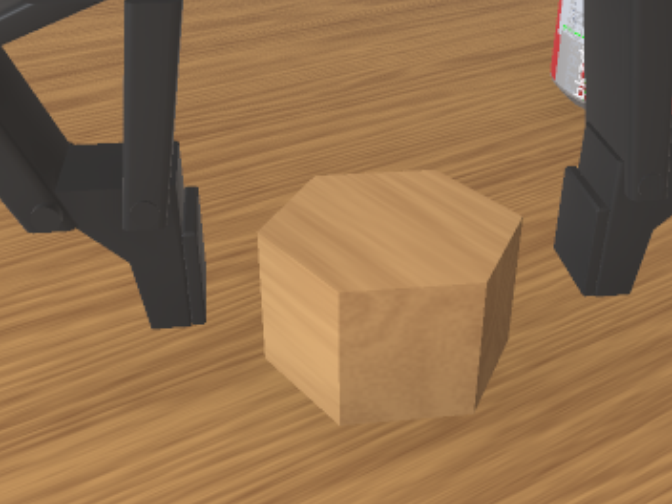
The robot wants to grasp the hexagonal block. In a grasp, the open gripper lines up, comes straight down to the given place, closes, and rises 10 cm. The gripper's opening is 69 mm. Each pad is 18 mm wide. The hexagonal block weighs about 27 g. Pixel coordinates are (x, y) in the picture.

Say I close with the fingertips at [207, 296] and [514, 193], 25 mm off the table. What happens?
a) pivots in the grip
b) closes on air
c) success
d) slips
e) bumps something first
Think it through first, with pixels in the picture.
Way in: clear.
The fingers overlap it by 4 mm from their tips.
Width at the pads: 43 mm
Once gripped, the pads press on it head-on.
Weight: about 27 g
Center of mass: [390, 289], 2 mm horizontally from the middle of where it's gripped
The pads can hold that.
Answer: c
